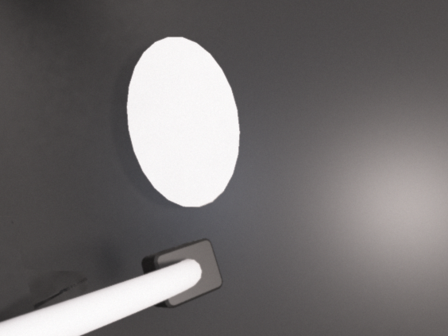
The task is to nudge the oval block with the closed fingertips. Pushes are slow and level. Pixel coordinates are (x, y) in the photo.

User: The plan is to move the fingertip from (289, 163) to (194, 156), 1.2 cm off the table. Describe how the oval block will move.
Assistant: It slides, and turns clockwise by about 20° (seen from above).
